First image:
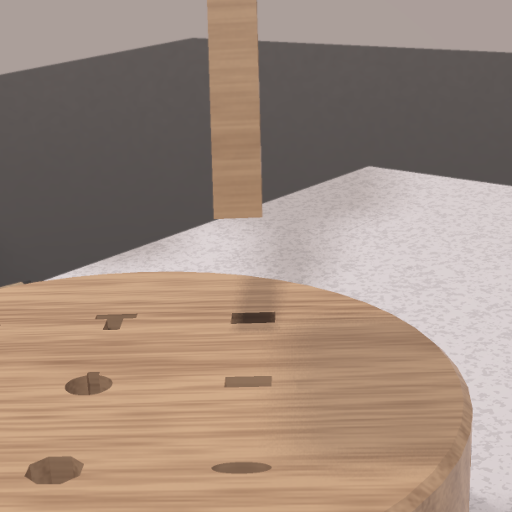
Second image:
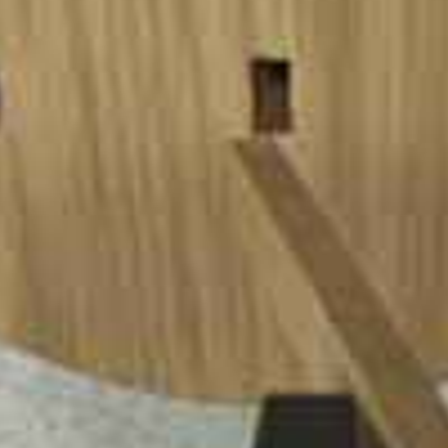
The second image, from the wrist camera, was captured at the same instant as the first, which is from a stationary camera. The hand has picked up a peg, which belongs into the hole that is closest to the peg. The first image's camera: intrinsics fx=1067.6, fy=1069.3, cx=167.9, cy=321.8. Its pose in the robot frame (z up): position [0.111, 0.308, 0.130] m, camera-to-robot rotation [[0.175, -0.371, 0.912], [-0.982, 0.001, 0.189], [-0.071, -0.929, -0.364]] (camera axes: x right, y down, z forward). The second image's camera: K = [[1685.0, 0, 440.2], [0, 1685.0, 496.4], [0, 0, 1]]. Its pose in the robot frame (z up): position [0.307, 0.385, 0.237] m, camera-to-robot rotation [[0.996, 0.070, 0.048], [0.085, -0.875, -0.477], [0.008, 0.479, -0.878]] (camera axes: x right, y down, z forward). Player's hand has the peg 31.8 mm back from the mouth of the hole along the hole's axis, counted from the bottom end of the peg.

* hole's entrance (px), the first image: (248, 381)
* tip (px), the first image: (238, 218)
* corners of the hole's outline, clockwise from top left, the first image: (225, 376), (271, 375), (271, 386), (224, 387)
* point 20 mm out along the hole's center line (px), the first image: (243, 281)
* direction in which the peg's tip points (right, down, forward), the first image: [0.04, 0.99, 0.11]
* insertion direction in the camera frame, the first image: [0.07, 0.93, 0.36]
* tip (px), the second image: (252, 180)
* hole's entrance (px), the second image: (271, 95)
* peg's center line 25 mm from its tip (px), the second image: (304, 271)
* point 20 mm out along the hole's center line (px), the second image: (255, 147)
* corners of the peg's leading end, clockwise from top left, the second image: (227, 139), (273, 135), (276, 219), (232, 223)
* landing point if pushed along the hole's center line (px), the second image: (277, 92)
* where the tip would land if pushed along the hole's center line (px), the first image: (246, 379)
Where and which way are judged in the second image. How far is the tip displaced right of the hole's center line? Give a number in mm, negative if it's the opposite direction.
0.6
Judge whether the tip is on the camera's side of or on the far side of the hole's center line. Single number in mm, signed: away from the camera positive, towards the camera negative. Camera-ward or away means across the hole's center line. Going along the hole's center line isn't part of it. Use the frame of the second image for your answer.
-0.6
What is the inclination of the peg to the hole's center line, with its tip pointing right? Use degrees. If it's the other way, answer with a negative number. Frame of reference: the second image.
-15
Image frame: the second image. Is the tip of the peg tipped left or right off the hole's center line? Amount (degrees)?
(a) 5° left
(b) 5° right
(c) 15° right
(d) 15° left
d
